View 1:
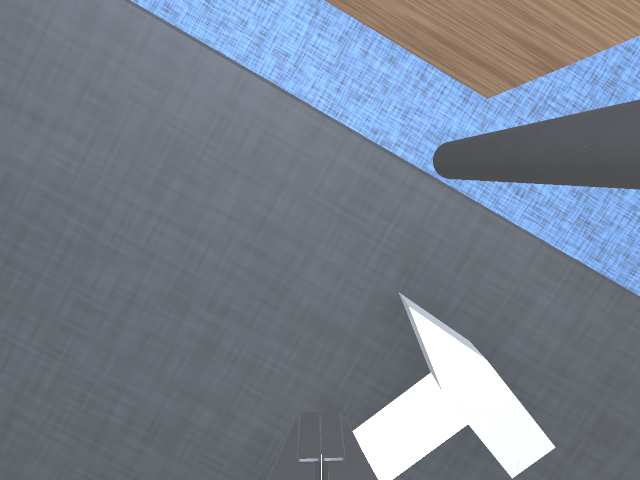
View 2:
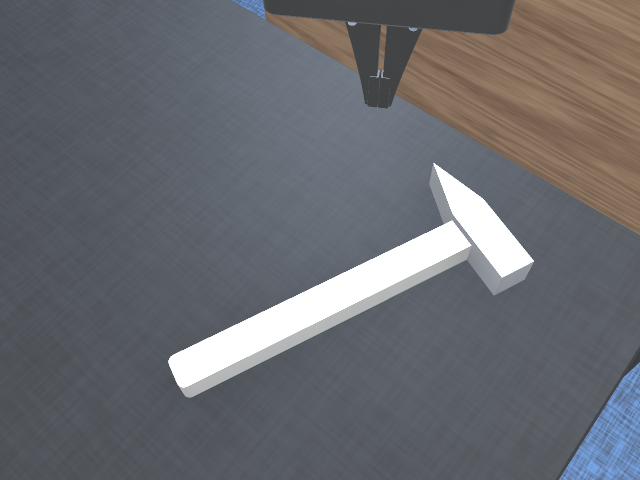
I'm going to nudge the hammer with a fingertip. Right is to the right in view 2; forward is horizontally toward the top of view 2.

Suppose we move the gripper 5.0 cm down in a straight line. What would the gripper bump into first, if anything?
Nothing
